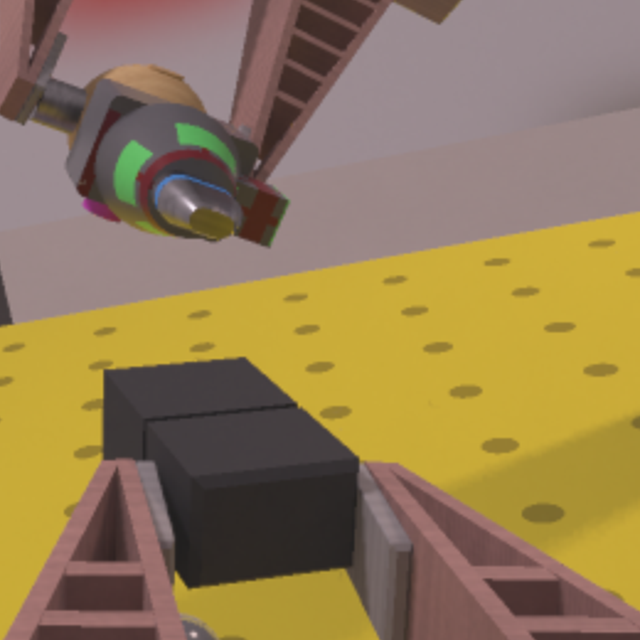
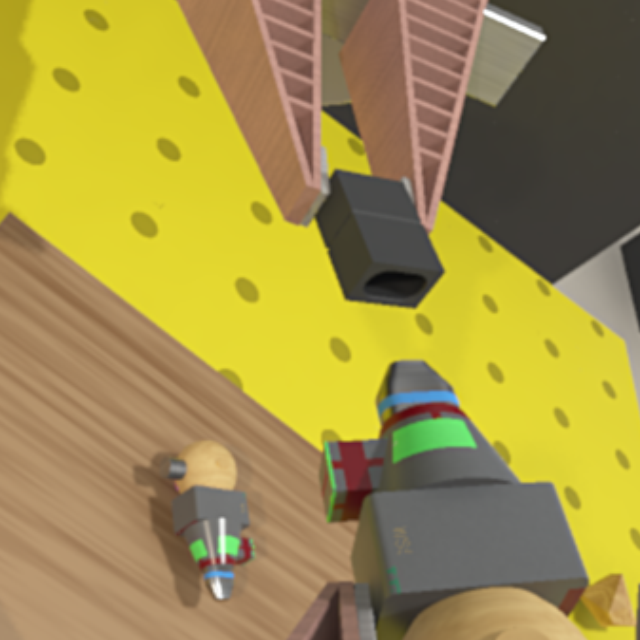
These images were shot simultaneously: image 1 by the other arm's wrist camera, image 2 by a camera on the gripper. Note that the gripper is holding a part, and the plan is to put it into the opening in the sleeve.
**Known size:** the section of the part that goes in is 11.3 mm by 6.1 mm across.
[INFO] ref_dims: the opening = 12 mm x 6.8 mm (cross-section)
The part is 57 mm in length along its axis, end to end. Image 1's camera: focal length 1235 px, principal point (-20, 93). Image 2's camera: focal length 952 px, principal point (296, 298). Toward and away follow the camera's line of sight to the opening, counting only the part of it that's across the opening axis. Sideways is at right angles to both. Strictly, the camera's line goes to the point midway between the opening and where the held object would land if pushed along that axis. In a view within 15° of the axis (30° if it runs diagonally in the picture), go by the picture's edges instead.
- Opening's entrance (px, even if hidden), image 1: (173, 410)
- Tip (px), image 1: (211, 223)
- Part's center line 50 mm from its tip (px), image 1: (135, 130)
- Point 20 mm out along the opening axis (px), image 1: (111, 340)
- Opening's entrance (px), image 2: (395, 286)
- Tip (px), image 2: (406, 367)
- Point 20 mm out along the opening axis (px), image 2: (434, 378)
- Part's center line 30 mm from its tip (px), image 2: (459, 557)
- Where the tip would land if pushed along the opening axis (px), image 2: (351, 229)
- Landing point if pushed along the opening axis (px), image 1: (316, 294)
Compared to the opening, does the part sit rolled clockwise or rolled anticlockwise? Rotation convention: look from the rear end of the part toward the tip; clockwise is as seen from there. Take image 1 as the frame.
Anticlockwise
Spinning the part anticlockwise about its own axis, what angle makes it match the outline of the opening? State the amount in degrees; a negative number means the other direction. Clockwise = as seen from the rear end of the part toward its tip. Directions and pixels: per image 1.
-21
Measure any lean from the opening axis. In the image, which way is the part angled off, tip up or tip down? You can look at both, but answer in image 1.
Tip down
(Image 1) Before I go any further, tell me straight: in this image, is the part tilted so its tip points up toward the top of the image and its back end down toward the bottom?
No
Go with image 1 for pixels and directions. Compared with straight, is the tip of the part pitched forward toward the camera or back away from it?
The tip is pitched forward toward the camera.
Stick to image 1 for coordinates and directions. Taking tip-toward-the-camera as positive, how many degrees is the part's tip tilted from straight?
5 degrees
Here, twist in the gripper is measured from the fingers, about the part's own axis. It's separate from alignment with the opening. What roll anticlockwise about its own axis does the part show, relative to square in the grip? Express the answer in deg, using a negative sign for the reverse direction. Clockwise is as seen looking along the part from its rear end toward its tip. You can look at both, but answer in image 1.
-6
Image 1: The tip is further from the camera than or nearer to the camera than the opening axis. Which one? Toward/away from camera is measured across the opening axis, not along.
Further
